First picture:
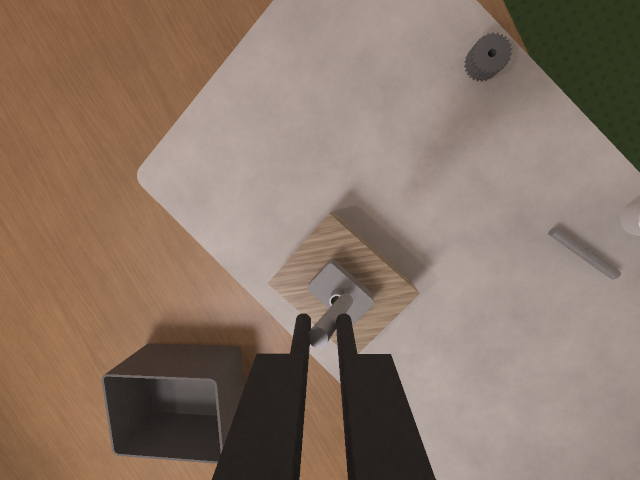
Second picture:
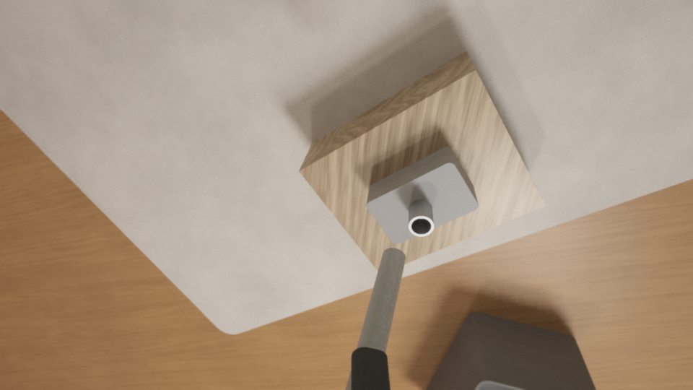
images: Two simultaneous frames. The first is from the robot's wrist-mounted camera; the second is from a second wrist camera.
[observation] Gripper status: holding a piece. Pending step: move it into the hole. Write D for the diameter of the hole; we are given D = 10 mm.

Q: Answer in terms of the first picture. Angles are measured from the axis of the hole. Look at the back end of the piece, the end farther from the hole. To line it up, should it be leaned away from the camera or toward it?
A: Away
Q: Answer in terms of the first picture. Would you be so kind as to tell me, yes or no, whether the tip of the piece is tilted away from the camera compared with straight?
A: Yes
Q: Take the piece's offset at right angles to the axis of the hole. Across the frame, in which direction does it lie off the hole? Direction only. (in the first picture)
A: right
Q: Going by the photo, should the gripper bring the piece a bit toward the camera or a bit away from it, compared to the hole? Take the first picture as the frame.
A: A bit away from the camera, 17 mm.
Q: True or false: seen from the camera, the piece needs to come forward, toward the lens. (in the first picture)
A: False
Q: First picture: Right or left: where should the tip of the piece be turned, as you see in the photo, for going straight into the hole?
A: left
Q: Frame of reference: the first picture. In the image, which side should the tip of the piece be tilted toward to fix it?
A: Left
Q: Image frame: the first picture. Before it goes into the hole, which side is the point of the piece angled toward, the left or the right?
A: It's angled toward the right.
